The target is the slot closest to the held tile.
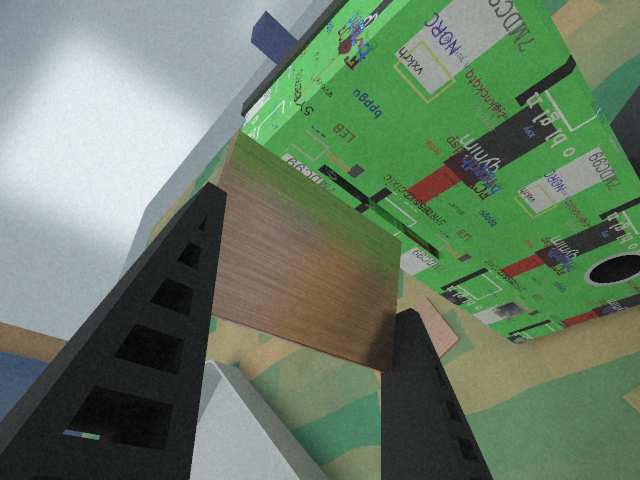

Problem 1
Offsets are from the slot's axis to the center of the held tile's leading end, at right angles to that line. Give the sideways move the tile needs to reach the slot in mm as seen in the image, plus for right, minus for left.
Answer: +16.2 mm

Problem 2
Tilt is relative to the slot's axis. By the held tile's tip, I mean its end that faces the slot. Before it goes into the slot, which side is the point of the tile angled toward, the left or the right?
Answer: It's angled toward the right.

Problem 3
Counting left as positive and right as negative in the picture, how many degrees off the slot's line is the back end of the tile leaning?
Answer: 11°

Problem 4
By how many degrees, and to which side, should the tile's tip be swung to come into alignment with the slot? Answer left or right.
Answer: 11 degrees, left

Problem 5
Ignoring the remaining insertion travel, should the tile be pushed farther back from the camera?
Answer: Yes.

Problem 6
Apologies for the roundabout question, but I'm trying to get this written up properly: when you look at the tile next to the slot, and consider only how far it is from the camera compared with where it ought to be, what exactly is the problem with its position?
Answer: It's too close to the camera

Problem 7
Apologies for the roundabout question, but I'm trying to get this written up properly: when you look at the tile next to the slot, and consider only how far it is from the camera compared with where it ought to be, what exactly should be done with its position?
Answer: Move it farther from the camera

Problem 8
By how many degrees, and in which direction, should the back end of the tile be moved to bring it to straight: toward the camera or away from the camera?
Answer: 13°, toward the camera

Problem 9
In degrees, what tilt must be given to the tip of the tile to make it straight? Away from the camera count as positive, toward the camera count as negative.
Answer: +13°

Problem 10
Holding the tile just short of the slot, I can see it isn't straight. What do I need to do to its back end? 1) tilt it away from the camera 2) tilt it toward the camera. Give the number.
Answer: 2

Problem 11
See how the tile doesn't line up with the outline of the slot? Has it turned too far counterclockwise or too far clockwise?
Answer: clockwise

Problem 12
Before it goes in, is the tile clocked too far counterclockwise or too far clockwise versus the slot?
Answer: clockwise
